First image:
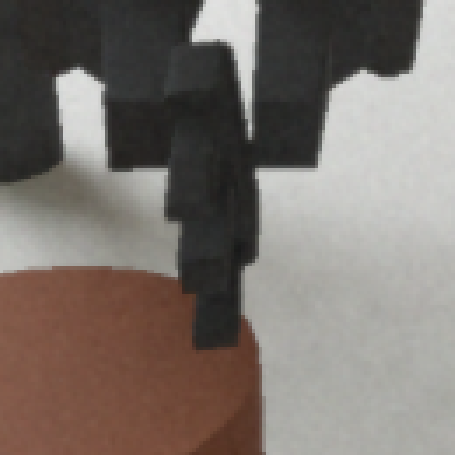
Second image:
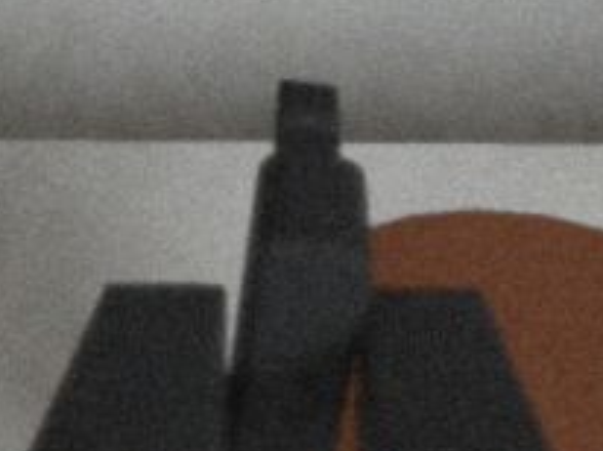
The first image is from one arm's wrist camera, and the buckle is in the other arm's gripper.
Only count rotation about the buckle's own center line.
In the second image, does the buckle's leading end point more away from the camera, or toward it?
Away
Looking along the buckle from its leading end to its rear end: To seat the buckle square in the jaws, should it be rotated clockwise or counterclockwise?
Clockwise
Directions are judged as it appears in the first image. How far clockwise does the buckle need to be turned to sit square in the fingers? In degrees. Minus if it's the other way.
7.5
